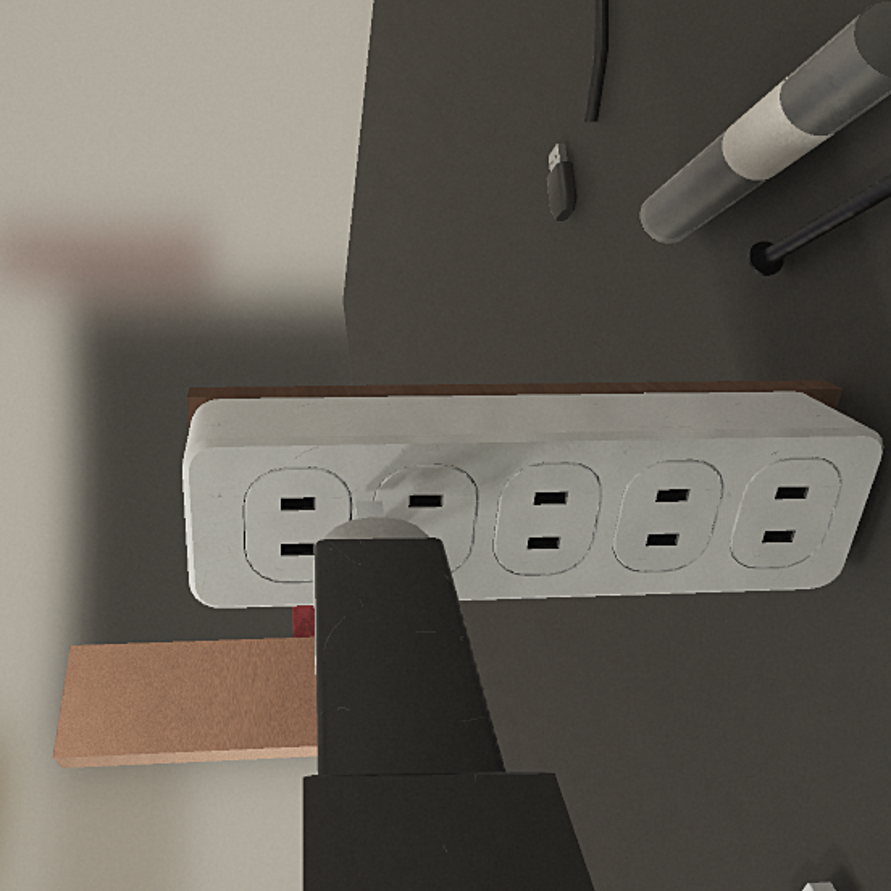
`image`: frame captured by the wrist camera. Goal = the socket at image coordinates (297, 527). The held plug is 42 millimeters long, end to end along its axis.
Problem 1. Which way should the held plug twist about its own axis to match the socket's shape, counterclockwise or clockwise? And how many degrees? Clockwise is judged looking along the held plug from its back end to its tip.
Clockwise, 2°
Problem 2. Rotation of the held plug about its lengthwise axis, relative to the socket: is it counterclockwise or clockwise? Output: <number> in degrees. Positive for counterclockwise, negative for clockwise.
2
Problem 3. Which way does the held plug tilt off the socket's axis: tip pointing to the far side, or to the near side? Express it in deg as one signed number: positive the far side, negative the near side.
-3
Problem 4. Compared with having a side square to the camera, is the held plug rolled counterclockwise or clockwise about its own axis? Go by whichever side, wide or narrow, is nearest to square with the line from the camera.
Clockwise
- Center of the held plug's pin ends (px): (368, 525)
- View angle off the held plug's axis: 36°
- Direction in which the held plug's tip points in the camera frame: [-0.01, -0.44, 0.90]
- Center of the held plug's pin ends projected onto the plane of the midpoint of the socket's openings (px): (367, 521)
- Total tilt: 5°
